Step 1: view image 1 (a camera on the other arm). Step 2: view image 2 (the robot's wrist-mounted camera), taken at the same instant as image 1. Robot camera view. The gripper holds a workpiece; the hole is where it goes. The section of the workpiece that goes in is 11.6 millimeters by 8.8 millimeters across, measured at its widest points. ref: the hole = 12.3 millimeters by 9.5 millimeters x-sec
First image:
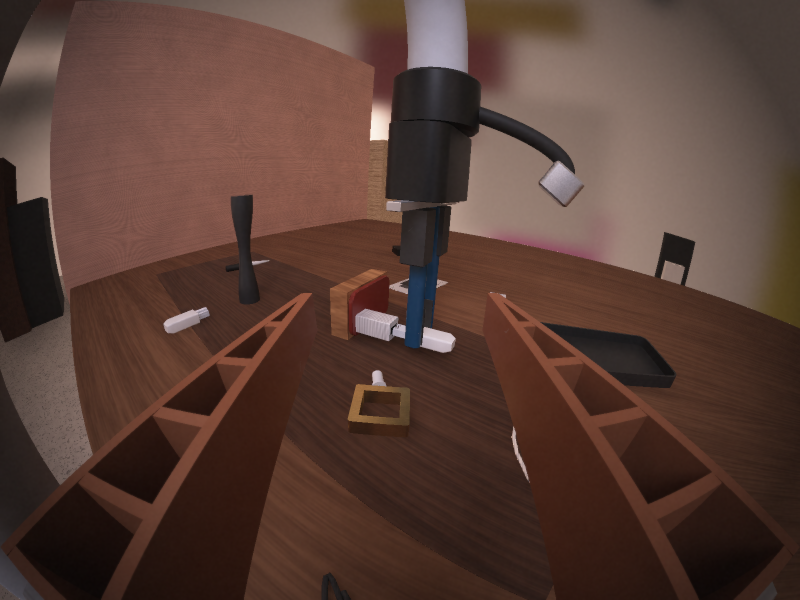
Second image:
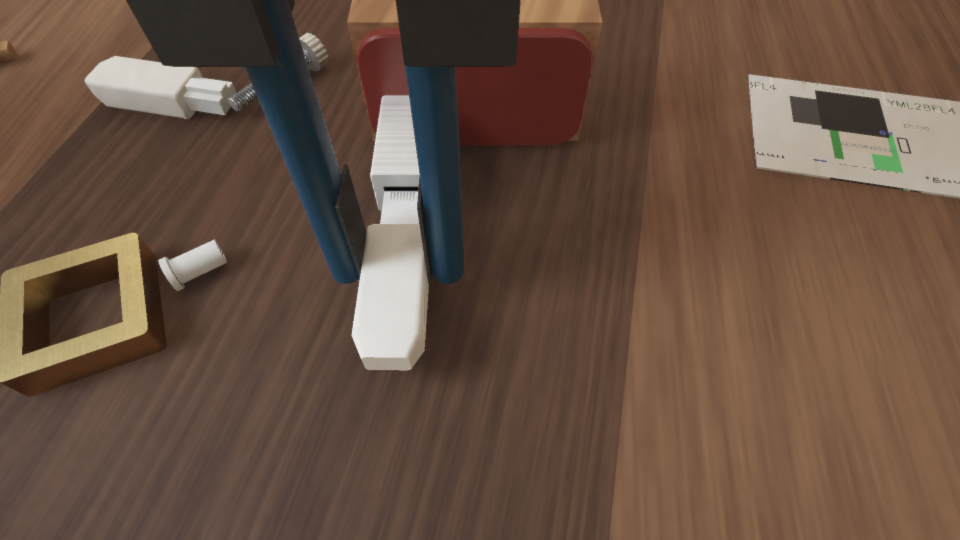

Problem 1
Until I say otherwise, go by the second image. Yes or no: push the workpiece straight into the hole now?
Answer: Yes. It's lined up and straight, so push it straight in.
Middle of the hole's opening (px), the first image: (393, 329)
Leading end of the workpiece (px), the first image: (395, 329)
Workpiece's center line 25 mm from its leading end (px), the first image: (420, 336)
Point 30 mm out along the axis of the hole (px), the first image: (423, 336)
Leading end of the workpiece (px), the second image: (404, 197)
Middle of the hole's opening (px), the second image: (404, 194)
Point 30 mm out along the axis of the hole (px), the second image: (396, 273)
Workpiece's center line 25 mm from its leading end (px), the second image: (397, 263)
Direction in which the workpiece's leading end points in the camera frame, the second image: [0.00, -0.84, 0.55]
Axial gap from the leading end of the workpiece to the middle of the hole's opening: 2 mm
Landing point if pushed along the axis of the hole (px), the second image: (404, 194)
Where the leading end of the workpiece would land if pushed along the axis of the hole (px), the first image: (393, 329)
